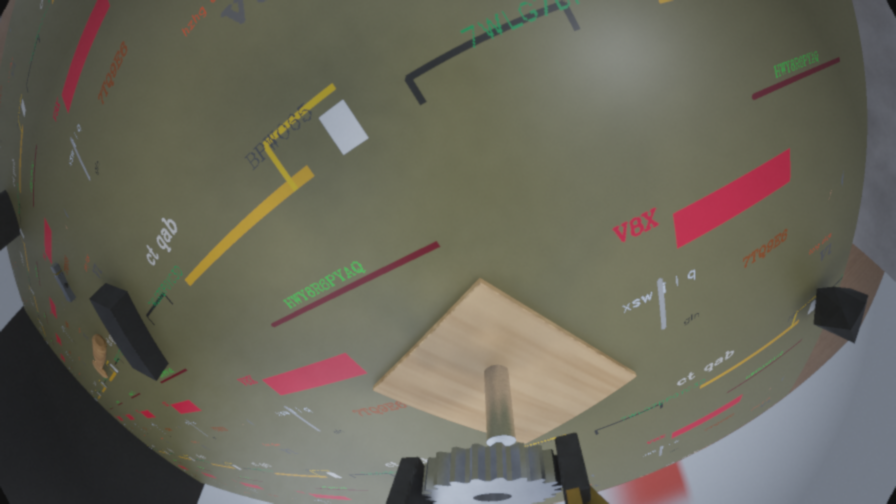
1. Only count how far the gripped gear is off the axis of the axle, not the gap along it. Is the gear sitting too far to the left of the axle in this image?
Yes

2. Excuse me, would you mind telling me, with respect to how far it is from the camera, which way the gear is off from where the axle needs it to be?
Too near the camera
